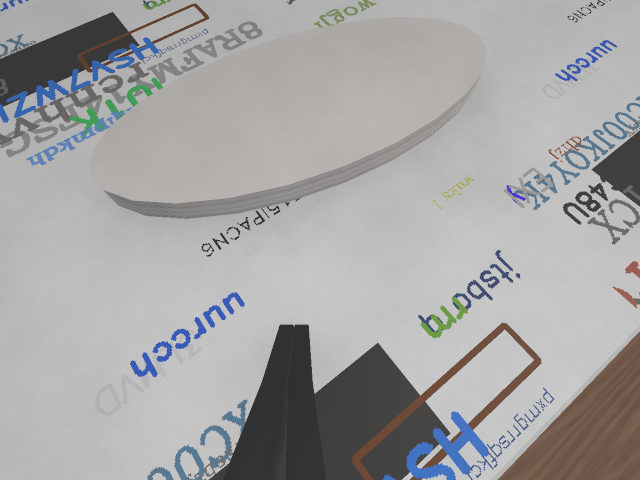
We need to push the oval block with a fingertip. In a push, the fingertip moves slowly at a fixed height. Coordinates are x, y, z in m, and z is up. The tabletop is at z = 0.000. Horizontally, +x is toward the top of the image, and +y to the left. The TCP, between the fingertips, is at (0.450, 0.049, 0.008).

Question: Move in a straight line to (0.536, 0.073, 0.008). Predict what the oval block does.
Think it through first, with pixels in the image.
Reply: The push goes from (294, 341) to (246, 147).
In the image, it goes mostly up.
The center of mass is at (304, 107).
The push's line passes left of the center of mass.
Pushing up, left of the center of mass, turns it clockwise.
Answer: It slides, and turns clockwise by about 15° (seen from above).

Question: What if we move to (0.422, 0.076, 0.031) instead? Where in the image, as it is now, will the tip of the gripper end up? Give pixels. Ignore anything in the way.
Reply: (180, 437)

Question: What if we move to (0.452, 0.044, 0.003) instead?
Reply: (309, 340)

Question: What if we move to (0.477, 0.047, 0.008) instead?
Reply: (300, 270)

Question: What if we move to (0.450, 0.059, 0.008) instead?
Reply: (264, 341)

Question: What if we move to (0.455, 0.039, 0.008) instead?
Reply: (322, 327)
